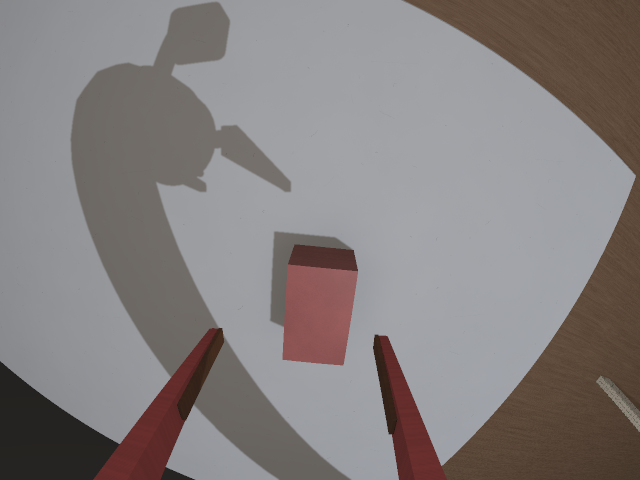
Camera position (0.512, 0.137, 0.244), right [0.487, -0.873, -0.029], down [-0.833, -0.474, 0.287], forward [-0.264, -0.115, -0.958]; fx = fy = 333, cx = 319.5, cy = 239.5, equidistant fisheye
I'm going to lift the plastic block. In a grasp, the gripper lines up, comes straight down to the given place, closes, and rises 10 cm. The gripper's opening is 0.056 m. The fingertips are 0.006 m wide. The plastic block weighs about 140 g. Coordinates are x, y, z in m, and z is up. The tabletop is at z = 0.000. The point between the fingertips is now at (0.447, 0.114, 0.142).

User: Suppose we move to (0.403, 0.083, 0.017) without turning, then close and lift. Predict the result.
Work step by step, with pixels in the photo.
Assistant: Open fingertips: (284, 305) and (357, 307)
Their height above the table: 0.017 m
Way in: clear.
The fingers overlap it by 0.027 m from their tips.
Width at the pads: 0.046 m
Once gripped, the pads press on it head-on.
Weight: about 140 g
Center of mass: (318, 304), 0.004 m horizontally from the middle of where it's gripped
The pads can hold that.
Answer: It's held firmly, and lifts cleanly.

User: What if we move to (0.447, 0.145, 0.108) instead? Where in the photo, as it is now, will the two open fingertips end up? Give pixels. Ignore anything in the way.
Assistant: (186, 263) and (304, 267)

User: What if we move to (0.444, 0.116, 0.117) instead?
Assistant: (233, 306) and (359, 311)

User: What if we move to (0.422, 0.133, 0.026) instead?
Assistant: (234, 259) and (312, 261)

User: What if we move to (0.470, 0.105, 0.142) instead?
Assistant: (270, 299) and (429, 302)
